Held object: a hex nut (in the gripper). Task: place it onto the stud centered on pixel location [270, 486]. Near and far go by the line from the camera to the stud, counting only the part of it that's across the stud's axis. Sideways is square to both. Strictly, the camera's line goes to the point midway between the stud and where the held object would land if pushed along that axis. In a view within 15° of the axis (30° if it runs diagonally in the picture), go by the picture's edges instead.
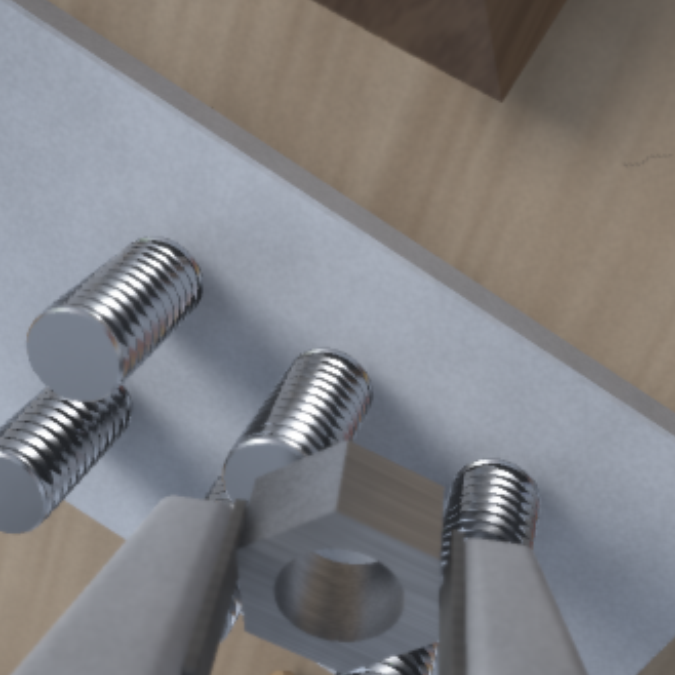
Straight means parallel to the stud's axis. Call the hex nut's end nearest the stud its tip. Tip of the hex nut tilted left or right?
Left
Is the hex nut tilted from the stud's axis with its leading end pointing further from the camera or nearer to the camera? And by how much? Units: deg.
Nearer, 4°
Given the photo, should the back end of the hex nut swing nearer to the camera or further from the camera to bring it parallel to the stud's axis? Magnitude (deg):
Nearer, 4°
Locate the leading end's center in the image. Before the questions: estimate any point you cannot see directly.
(351, 520)
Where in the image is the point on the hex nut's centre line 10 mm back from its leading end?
(339, 595)
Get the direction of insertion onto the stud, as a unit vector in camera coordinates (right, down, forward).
[0.21, -0.36, 0.91]
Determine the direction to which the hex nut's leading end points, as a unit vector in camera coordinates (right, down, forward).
[0.06, -0.49, 0.87]
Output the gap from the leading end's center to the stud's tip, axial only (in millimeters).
3.4 mm
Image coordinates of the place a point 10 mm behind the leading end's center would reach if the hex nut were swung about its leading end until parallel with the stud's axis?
(323, 582)
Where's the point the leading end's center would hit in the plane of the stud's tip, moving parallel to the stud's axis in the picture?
(359, 501)
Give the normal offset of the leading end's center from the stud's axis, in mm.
10.0 mm
